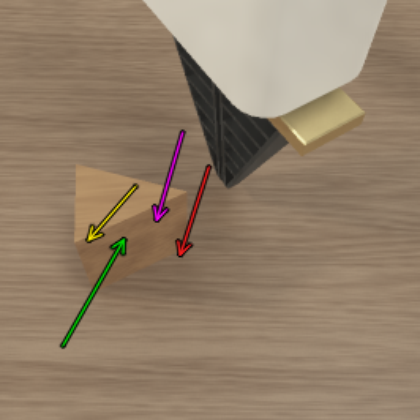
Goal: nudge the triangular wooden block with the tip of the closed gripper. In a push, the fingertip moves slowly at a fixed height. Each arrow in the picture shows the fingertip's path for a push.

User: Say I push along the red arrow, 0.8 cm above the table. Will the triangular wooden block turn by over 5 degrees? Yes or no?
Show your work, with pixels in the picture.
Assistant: The push goes from [209, 166] to [180, 254].
In the picture, it goes mostly down.
The center of mass is at [119, 227]. Projected to the push's height, it's at [123, 243].
The push's line passes right of the center of mass.
Pushing down, right of the center of mass, turns it clockwise.
Answer: Yes
